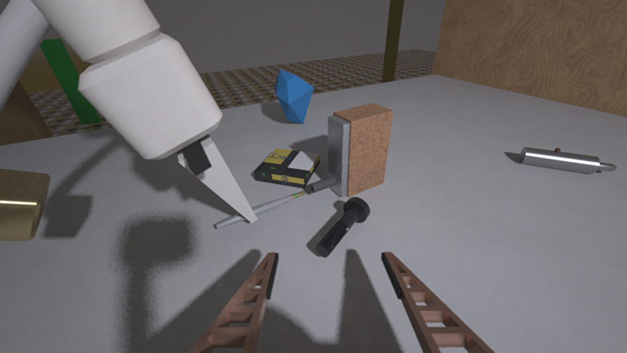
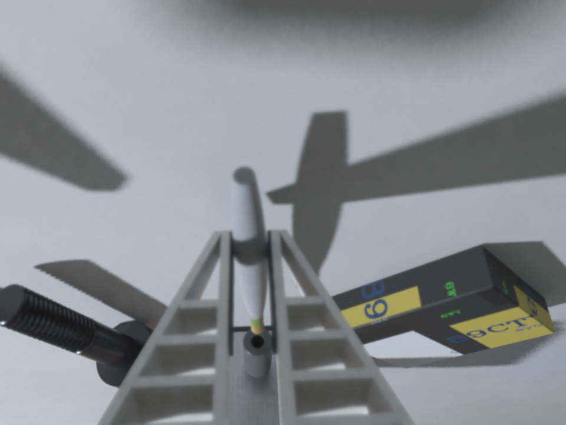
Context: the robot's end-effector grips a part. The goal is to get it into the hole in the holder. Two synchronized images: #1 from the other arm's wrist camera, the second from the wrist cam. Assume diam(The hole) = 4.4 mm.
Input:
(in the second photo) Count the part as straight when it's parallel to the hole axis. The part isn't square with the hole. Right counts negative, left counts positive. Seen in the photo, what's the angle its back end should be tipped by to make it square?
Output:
-2°

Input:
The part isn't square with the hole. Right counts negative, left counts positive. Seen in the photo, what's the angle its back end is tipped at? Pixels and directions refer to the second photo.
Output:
2°

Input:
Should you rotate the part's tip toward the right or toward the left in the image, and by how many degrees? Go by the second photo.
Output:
Toward the left, 2°

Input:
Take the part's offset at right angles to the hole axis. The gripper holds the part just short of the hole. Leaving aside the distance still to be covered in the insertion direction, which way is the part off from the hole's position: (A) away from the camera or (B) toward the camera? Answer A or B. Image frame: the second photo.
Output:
A

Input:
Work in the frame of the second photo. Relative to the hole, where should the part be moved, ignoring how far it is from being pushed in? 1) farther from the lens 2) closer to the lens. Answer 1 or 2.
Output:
2

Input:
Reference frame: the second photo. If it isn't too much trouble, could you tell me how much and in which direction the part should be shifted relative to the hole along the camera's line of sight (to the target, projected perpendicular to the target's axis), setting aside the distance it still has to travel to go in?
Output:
1 mm toward the camera
